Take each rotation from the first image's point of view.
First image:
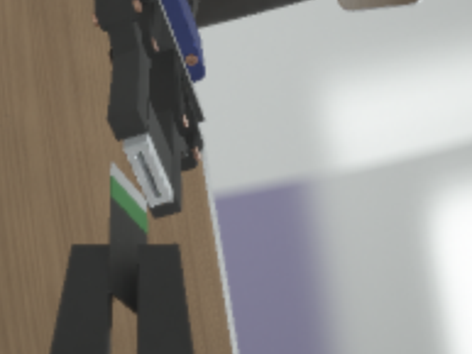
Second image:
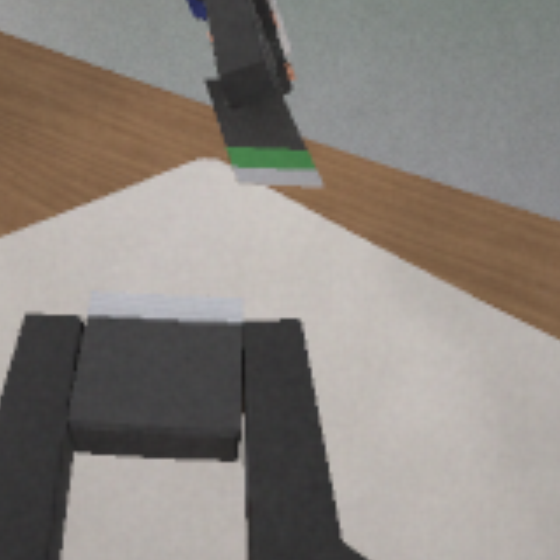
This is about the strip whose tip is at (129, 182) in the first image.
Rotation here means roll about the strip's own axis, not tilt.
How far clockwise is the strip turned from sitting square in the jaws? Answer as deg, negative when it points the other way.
-29
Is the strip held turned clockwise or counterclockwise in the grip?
counterclockwise
